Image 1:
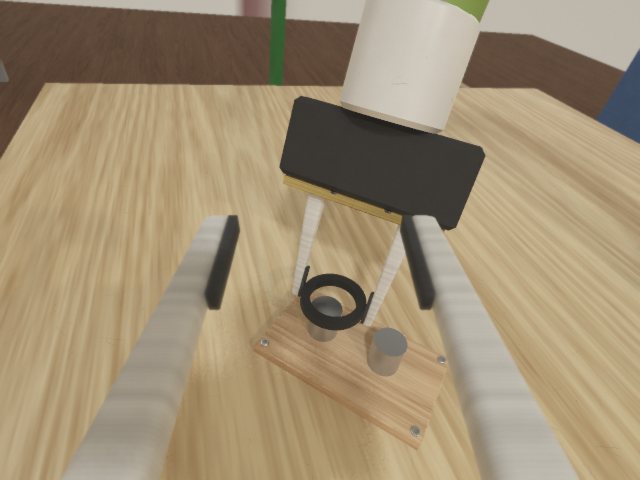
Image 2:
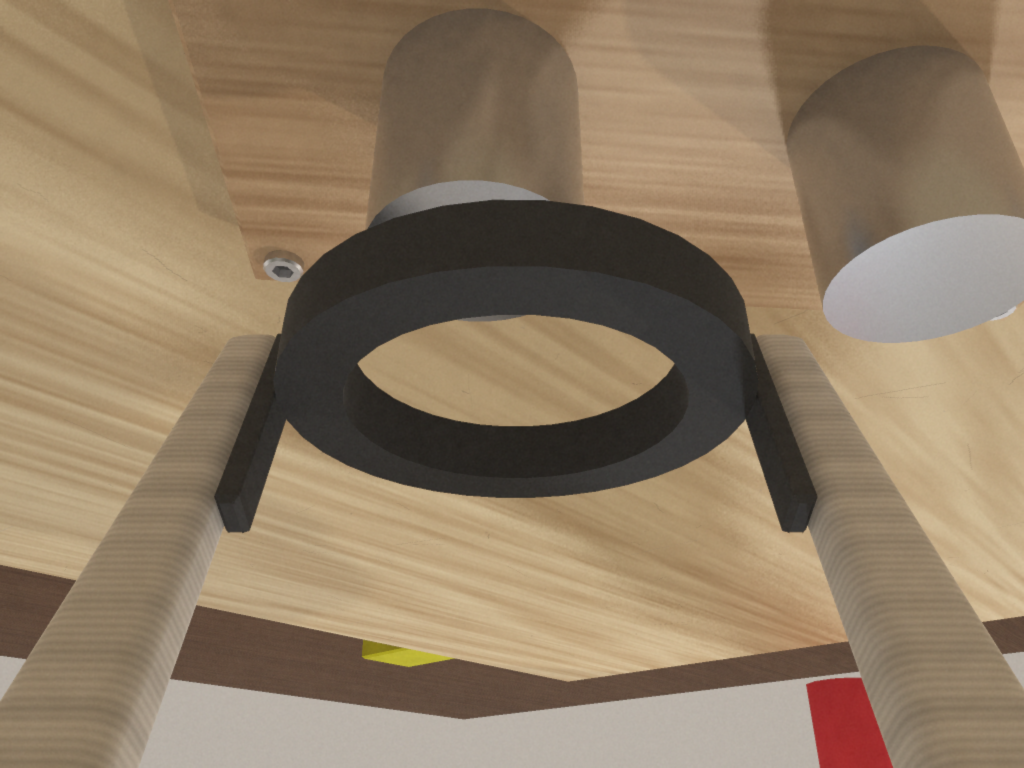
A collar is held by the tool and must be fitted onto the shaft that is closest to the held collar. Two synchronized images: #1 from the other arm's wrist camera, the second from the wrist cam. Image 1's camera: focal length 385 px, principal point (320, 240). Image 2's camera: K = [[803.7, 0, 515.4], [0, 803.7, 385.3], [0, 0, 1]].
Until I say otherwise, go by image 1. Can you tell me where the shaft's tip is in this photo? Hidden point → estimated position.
(326, 308)

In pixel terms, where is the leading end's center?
(332, 303)

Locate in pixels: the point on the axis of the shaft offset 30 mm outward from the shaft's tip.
(332, 278)

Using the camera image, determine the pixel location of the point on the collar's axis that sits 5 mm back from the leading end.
(333, 298)

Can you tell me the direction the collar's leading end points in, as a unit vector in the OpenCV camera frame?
[-0.11, 0.76, 0.65]

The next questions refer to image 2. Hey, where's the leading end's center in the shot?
(515, 353)

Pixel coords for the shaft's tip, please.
(475, 259)

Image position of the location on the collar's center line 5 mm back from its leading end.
(515, 397)

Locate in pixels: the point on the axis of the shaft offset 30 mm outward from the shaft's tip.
(466, 542)

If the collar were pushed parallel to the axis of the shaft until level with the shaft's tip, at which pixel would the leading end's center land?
(515, 273)

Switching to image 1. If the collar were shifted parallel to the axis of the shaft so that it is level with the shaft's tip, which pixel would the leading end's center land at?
(330, 312)

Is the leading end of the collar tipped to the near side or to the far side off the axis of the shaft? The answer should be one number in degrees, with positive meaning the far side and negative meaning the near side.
0.0

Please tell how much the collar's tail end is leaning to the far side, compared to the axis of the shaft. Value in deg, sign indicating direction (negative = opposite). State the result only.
0.0

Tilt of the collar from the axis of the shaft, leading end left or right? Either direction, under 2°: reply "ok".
ok

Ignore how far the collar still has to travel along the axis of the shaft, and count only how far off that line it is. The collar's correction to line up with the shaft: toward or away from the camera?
Away

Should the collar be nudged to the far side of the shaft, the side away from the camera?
Yes

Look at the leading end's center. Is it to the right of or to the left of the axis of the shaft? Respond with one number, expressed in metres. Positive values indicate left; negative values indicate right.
-0.0034

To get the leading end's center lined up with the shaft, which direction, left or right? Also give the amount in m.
left, 0.0034 m
